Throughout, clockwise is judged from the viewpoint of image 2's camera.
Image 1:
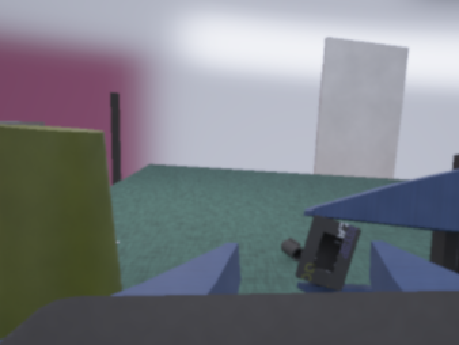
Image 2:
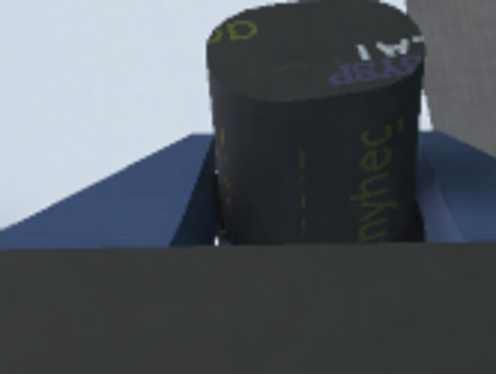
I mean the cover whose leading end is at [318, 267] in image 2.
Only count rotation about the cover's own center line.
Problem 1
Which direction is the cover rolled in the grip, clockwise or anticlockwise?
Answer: anticlockwise
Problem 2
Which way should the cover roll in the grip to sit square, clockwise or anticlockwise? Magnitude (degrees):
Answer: 12 deg clockwise
